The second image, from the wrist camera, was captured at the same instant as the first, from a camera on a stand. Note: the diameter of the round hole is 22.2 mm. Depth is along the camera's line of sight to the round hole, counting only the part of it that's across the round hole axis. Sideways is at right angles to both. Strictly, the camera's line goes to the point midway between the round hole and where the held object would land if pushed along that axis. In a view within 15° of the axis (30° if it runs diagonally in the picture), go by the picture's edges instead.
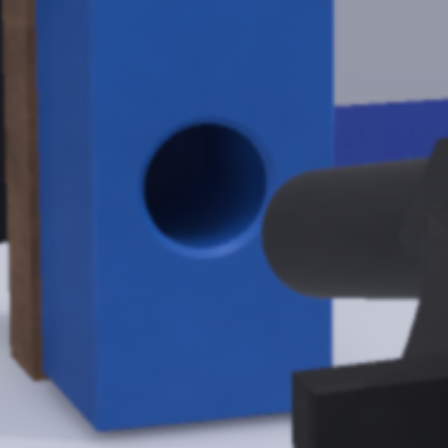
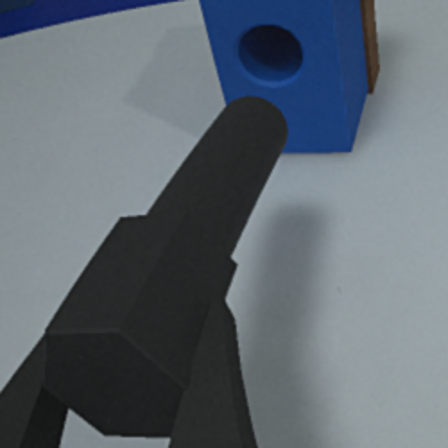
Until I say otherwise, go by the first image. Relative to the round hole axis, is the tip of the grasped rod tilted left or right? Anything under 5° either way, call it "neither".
neither

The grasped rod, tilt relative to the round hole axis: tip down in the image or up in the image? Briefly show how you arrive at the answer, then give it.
Tip at (317, 233)
30 mm back along its center line: (390, 230)
If it were straight, that would be at (383, 275)
The difference has a component of 42.7 px up in the image
At about 6.56 px/mm, that's 42.7 / 6.56 = 6.5 mm
Its rear end leans asin(6.5 / 30) = 13° that way, so its tip points down in the image
Answer: Down

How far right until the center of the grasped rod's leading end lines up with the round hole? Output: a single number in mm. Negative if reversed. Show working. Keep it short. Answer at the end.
Tip at (317, 233), round hole at (207, 187)
Gap along the axis ≈ 39.3 mm
Pushed straight in, it lands at (243, 187)
Its miss has a component of 35.7 px right
Scale that way ≈ 5.57 px/mm
Offset = 35.7 / 5.57 = 6.4 mm
Answer: -6.4
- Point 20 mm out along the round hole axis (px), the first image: (242, 210)
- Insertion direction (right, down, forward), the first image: [-0.38, -0.18, 0.91]
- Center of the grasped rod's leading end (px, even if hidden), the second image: (254, 127)
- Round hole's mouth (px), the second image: (269, 56)
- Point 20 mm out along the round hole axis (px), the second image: (251, 89)
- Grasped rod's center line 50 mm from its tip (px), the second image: (195, 223)
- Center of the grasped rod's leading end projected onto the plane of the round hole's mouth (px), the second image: (287, 56)
